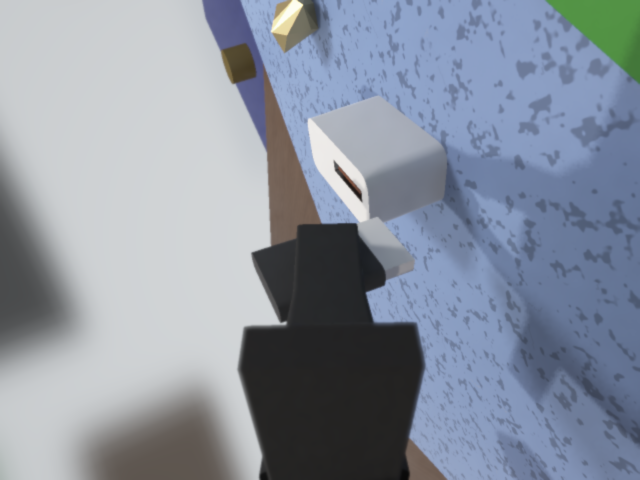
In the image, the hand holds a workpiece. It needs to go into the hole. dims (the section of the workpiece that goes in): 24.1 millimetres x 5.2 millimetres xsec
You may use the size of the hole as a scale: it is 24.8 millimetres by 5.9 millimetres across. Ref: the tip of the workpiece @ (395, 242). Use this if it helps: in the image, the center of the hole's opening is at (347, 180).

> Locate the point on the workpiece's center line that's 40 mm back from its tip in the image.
(283, 279)
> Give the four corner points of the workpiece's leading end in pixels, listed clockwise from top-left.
(378, 216), (415, 259), (413, 271), (377, 227)
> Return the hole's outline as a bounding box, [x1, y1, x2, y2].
[333, 158, 362, 203]
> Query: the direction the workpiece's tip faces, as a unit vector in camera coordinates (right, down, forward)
[0.92, -0.29, 0.28]
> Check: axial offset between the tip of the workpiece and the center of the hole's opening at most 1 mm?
Yes
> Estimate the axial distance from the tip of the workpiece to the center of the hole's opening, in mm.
0.4 mm
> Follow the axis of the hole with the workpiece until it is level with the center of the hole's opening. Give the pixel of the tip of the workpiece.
(396, 241)
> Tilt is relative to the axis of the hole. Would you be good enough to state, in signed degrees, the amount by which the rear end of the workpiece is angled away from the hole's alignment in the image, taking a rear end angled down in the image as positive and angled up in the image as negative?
-4.1°
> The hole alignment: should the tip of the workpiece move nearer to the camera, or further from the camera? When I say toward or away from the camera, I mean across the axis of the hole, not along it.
Further
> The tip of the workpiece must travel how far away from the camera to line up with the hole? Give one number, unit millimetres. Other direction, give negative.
25.0
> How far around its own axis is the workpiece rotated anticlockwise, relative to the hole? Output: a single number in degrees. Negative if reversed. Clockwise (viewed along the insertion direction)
0.3
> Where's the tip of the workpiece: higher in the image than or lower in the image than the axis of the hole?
Lower
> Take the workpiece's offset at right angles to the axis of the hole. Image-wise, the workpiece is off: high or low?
Low
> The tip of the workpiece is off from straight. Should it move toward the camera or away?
toward
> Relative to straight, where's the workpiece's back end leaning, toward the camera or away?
It's leaning toward the camera.
